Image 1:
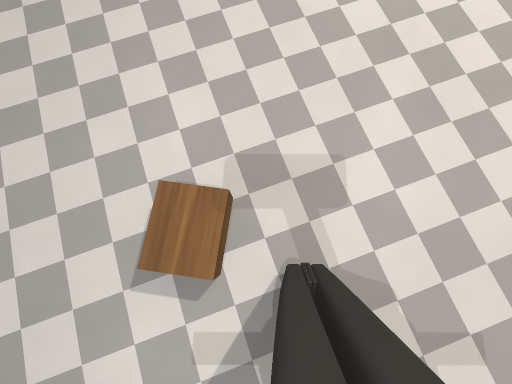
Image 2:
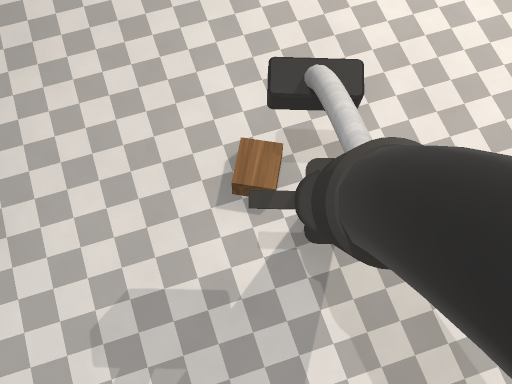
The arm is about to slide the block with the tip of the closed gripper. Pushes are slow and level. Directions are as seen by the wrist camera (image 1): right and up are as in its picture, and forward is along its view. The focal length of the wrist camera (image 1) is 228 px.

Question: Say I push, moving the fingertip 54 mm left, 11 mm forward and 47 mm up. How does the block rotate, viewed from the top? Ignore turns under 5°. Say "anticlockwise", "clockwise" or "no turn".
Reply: anticlockwise

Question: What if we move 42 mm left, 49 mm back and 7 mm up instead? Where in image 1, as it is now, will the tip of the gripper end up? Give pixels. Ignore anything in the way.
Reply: [177, 322]
